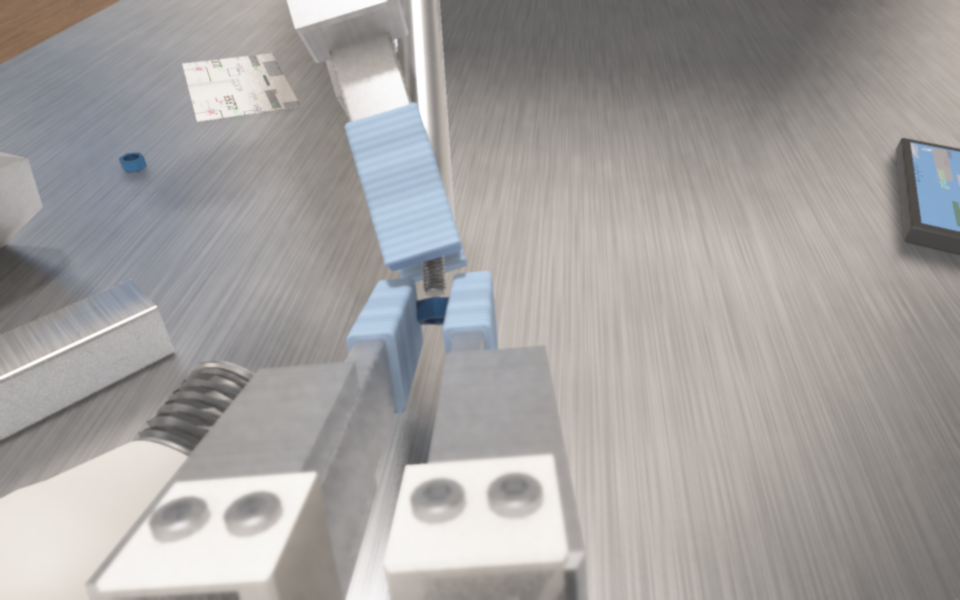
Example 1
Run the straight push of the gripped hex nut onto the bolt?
Yes. It's lined up and straight, so slide it straight on.
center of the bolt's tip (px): x=435, y=293
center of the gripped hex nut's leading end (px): x=436, y=301
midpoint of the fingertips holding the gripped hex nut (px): x=438, y=310
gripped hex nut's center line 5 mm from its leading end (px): x=437, y=320
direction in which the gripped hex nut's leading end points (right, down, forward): [-0.07, -0.97, 0.24]
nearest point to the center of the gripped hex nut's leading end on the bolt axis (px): x=435, y=301
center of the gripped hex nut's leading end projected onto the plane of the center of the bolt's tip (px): x=435, y=292
